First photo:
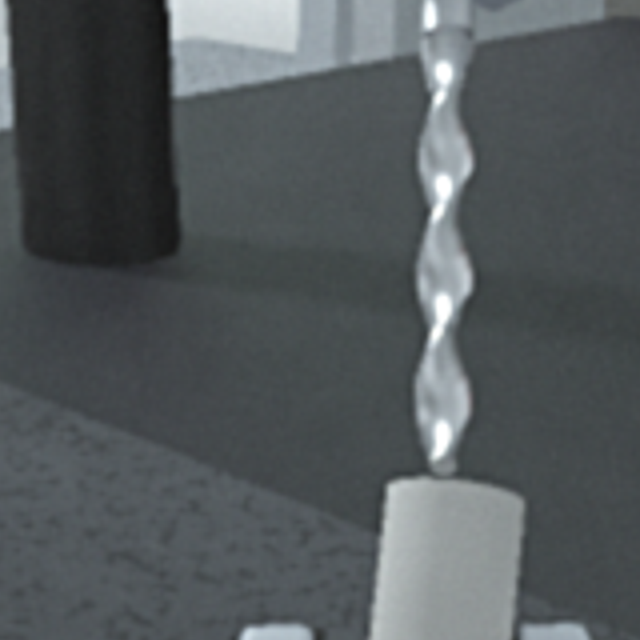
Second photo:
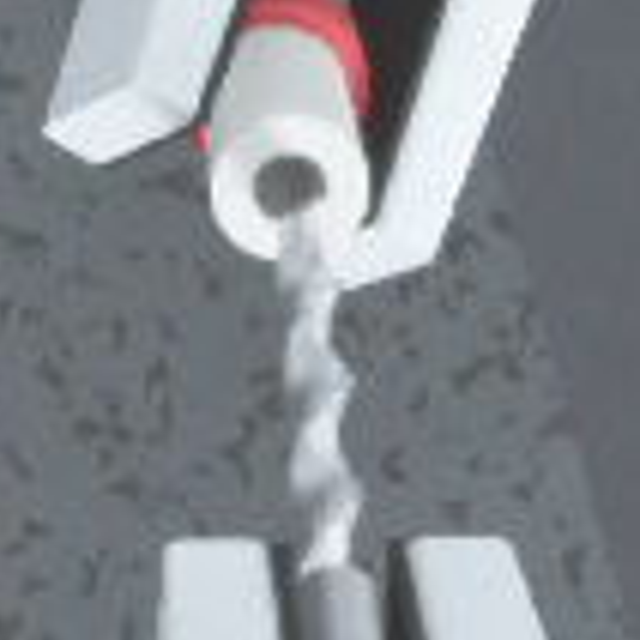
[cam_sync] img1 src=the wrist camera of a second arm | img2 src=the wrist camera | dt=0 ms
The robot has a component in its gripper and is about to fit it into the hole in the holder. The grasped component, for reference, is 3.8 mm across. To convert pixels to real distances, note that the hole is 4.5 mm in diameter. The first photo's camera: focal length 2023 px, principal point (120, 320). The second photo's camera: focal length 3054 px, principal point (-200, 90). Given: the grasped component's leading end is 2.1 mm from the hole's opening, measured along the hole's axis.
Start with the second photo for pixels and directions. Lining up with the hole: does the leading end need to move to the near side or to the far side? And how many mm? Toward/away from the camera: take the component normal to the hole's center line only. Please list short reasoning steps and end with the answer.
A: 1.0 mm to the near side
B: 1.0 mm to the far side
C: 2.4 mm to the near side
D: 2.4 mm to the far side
The second photo: leading end at (303, 217), hole at (290, 189)
The first photo: leading end at (442, 465), hole at (455, 496)
Let g be the gap along the axis, d the offset away from the second photo's camera, and s the offset to the right in the second photo
s ≈ 0.4 mm
In the second photo it looks 1.7 mm out along the axis: 0.37 g + 0.93 d = 1.7
In the first photo it looks 1.9 mm out along the axis: 0.98 g - 0.14 d + 0.17 s = 1.9
Solving: g = 2.0 mm, d = 1.0 mm
Final answer: A
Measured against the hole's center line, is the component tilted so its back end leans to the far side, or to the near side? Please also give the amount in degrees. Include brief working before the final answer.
If it were straight, the component would be seen about 22° from end-on
It's seen about 31° from end-on
Its back end leans 31 - 22 = 9° to the far side, so its leading end points to the near side
Final answer: far side, 9 degrees
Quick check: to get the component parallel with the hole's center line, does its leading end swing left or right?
left
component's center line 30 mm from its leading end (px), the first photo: (447, 88)
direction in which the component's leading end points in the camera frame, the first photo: [-0.08, 0.90, -0.43]
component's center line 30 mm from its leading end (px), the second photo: (330, 539)
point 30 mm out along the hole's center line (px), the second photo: (331, 412)
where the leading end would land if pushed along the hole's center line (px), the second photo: (301, 204)
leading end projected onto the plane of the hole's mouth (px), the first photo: (439, 495)
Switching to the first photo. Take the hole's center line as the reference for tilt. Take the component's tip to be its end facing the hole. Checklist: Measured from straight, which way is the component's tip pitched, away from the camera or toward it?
The tip is pitched 8° toward the camera.
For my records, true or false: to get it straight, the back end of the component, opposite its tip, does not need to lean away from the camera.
True
